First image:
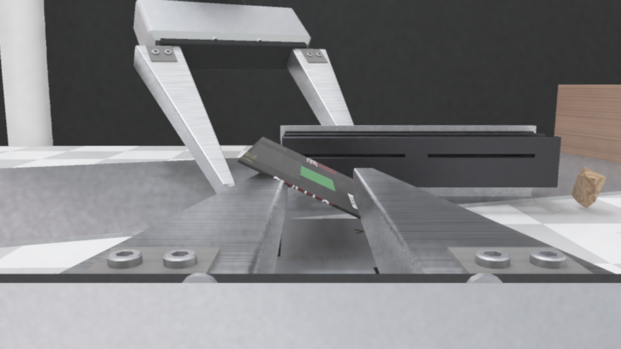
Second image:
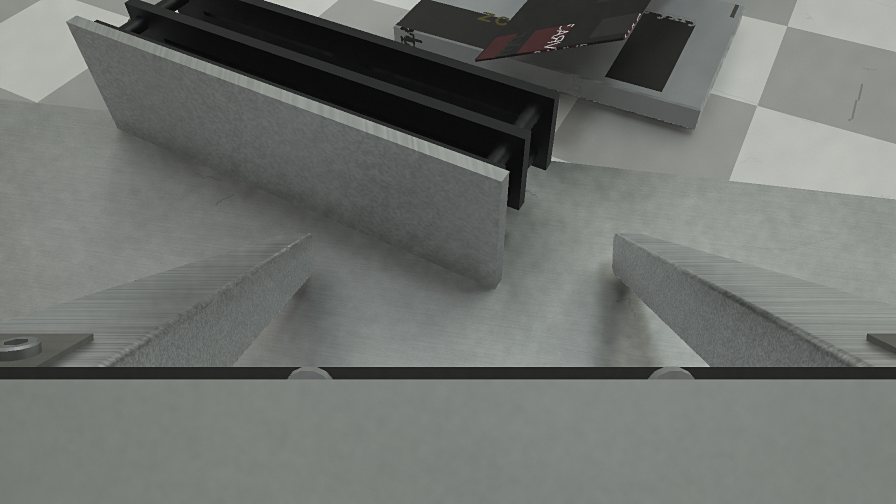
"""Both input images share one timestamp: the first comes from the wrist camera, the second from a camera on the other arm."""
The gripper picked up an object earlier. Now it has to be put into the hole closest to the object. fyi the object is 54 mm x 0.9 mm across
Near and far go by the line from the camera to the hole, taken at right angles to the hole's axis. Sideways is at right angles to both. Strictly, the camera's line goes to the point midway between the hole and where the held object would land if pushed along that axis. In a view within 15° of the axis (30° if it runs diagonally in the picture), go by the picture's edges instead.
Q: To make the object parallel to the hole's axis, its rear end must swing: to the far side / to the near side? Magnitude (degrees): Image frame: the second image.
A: Far side, 1°
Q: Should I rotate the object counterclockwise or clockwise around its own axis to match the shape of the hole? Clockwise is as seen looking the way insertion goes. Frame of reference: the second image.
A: Counterclockwise
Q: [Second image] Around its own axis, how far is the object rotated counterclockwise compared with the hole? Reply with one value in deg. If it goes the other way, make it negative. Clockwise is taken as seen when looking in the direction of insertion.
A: -25
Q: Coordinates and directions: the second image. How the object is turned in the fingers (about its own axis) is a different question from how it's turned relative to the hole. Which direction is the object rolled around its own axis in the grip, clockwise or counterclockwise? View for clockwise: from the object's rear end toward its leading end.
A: Clockwise
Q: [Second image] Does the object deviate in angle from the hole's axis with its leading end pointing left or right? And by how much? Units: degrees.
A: Right, 1°
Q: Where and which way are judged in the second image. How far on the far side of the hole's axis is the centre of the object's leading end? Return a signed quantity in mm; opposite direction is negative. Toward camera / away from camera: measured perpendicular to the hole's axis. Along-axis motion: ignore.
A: -11
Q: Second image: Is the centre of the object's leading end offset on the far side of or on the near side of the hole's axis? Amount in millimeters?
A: Near side, 11 mm
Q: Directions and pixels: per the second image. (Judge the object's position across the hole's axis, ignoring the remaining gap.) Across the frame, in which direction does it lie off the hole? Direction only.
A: right
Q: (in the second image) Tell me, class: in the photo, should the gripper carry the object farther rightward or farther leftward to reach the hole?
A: It should carry it farther leftward.
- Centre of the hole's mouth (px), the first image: [351, 156]
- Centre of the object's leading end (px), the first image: [315, 162]
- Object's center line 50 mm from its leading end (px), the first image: [317, 179]
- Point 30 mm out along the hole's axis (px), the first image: [356, 164]
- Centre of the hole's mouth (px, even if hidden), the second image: [447, 83]
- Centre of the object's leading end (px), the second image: [543, 50]
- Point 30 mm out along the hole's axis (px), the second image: [492, 35]
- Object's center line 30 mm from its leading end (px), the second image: [579, 5]
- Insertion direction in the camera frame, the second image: [-0.49, 0.66, -0.57]
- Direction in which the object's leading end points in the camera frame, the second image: [-0.49, 0.68, -0.56]
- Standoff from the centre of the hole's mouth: 28 mm
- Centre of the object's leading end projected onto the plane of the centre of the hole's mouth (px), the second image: [503, 99]
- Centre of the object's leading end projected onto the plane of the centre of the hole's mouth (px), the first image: [314, 154]
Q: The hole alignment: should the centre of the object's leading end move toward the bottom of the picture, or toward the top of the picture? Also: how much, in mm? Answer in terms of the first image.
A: Down, 1 mm
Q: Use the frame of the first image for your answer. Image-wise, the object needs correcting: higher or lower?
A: Lower
